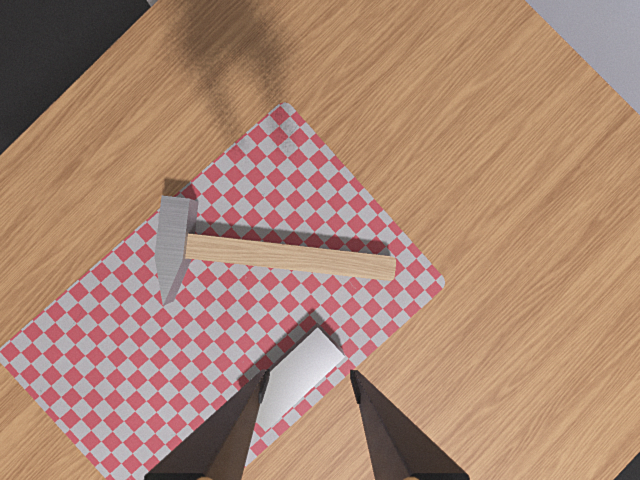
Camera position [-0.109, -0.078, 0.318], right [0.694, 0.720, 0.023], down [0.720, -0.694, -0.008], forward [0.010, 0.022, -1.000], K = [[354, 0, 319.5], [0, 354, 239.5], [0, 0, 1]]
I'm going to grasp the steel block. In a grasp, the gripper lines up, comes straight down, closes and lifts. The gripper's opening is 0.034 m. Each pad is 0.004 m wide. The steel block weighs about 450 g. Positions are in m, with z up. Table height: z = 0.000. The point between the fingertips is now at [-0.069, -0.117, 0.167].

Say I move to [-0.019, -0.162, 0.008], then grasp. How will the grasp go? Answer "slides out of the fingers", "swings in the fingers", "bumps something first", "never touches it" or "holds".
bumps something first

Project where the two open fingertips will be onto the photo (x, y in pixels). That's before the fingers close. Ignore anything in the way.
[293, 384] and [332, 384]

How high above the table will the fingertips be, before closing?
0.008 m

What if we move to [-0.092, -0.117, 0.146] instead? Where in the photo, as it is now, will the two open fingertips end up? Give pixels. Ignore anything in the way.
[242, 323] and [312, 324]

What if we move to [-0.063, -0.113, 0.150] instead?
[289, 363] and [361, 364]

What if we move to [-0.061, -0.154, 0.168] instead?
[218, 452] and [300, 452]

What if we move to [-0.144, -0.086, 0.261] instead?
[13, 118] and [228, 123]

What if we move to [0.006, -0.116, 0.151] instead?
[386, 474] and [457, 474]

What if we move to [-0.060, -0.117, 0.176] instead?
[282, 397] and [367, 397]

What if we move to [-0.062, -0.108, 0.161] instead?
[297, 366] and [374, 367]
